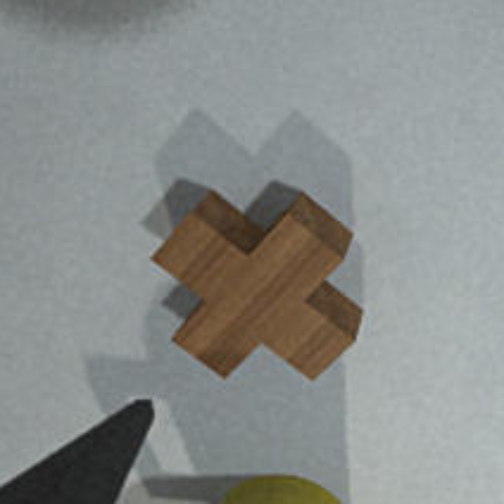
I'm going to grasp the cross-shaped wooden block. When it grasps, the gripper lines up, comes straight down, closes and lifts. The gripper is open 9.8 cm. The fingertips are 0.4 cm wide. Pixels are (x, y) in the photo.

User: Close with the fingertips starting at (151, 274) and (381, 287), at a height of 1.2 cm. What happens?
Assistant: It's held firmly, and lifts cleanly.
